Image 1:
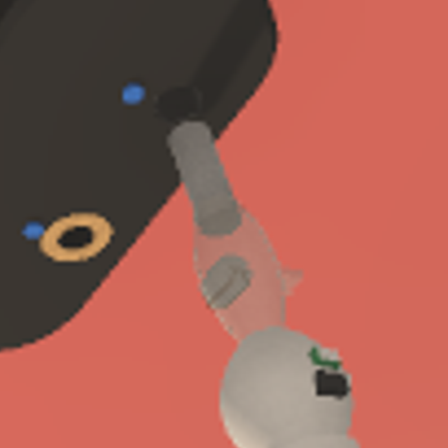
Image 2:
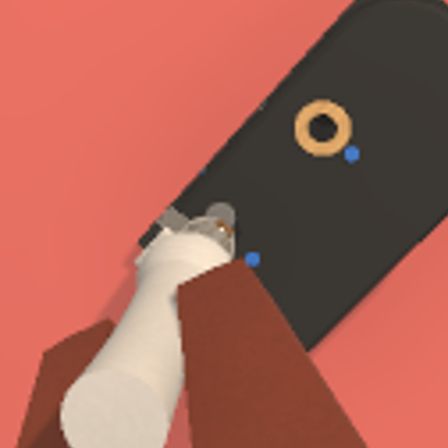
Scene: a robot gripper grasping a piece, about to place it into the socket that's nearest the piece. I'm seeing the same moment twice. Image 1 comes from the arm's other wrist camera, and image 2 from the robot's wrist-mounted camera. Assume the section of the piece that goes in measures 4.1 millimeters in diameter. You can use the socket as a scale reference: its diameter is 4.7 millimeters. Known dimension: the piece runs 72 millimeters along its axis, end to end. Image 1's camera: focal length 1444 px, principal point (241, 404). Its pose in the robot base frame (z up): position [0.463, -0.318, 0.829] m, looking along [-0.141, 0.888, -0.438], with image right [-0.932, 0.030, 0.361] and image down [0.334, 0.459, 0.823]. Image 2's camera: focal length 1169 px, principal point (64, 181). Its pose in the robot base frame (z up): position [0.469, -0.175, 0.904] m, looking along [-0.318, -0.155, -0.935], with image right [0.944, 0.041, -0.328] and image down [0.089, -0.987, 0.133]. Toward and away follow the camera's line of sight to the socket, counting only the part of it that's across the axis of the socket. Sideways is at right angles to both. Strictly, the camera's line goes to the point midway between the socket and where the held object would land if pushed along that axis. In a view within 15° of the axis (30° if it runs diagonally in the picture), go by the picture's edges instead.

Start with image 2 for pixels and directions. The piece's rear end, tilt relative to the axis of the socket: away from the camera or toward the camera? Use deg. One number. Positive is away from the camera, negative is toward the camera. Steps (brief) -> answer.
Tip at (221, 216)
50 mm back along its center line: (160, 332)
If it were straight, that would be at (159, 332)
The difference has a component of 0.3 px toward the camera
At about 9.29 px/mm, that's 0.3 / 9.29 = 0.0 mm
Its rear end leans asin(0.0 / 50) = 0° that way
So: 0
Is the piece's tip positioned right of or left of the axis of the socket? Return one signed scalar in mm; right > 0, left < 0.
-1.5
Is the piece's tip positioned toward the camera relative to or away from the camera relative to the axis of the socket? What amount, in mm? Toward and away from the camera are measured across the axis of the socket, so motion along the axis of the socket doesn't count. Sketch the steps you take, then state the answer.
Image 2: tip at (221, 216), socket at (224, 233)
Image 1: tip at (189, 135), socket at (177, 104)
Let g be the gap along the axis, d the offset away from image 2's camera, and s the offset to the right in image 2
s ≈ -1.5 mm
In image 2 it looks -1.9 mm out along the axis: 0.27 g + 0.96 d + 0.02 s = -1.9
In image 1 it looks 3.1 mm out along the axis: 0.74 g - 0.57 d - 0.35 s = 3.1
Solving: g = 1.6 mm, d = -2.4 mm
So: Toward, 2.4 mm
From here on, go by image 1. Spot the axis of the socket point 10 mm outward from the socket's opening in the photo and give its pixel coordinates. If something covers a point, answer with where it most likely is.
(205, 180)
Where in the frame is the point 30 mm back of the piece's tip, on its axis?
(278, 379)
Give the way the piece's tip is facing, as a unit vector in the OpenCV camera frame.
[-0.28, -0.82, 0.51]
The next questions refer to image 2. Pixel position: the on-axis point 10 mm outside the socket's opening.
(215, 252)
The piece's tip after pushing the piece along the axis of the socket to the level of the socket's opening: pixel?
(222, 214)
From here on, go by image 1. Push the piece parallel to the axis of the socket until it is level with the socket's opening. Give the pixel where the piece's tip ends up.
(184, 123)
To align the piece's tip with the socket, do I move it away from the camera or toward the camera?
Toward
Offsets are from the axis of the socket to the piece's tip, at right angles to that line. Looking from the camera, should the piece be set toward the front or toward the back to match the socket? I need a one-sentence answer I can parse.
It should be set toward the front.
